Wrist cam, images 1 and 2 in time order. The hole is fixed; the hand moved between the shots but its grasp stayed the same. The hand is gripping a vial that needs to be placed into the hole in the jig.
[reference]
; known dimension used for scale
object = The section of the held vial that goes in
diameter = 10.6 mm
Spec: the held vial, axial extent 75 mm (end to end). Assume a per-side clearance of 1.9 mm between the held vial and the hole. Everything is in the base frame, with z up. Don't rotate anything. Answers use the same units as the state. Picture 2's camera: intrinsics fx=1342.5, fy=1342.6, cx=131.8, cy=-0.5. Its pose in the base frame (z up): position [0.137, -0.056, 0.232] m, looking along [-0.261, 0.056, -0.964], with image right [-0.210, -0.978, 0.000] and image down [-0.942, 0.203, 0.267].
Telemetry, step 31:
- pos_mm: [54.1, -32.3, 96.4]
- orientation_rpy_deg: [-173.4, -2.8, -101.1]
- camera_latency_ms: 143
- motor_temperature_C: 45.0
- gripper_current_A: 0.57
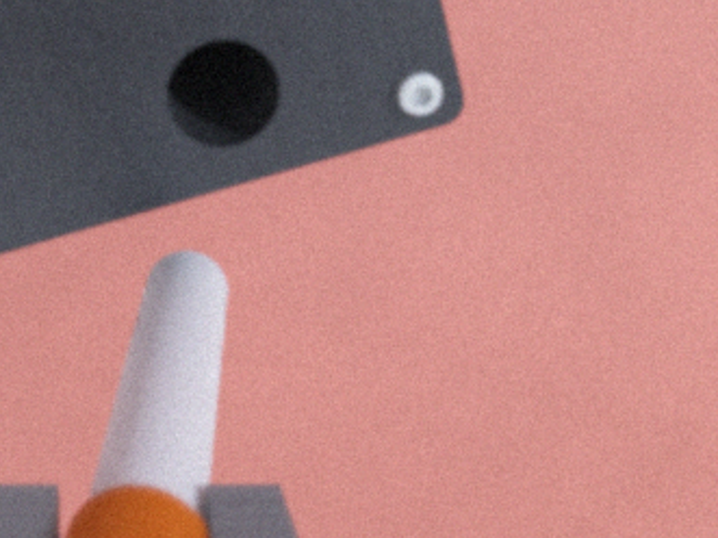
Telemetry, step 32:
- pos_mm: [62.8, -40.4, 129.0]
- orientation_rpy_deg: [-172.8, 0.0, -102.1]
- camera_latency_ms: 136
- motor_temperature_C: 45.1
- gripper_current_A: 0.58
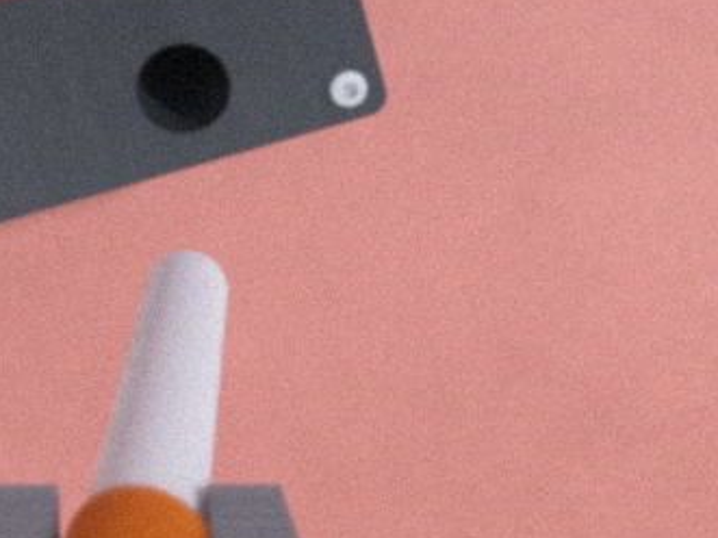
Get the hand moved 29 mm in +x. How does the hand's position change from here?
[29.0, 0.0, 0.0]

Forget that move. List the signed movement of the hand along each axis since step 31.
[8.7, -8.1, 32.6]

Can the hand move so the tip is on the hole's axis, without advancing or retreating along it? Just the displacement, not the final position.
[15.1, -3.9, 0.0]
